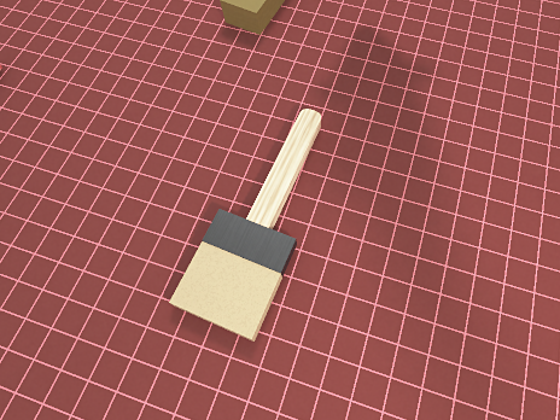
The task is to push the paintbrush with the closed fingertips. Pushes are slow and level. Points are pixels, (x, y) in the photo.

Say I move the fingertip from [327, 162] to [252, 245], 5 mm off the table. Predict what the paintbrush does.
It slides along with almost no turn.
